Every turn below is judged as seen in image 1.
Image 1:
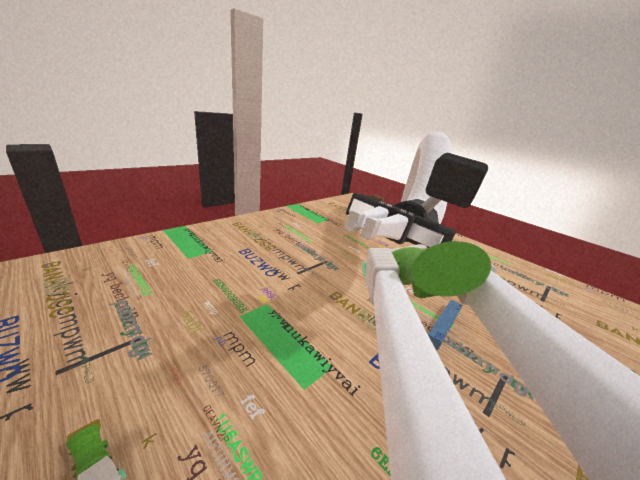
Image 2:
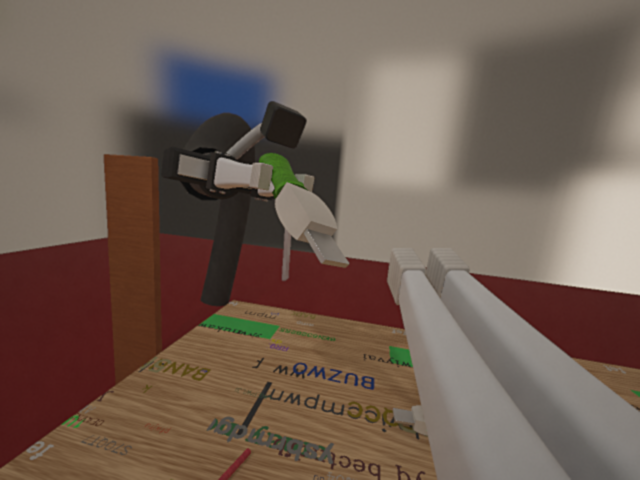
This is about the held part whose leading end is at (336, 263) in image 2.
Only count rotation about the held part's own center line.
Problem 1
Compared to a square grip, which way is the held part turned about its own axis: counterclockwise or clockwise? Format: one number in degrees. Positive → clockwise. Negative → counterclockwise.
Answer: -9

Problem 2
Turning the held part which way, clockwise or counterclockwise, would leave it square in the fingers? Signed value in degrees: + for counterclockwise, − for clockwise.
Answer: -9
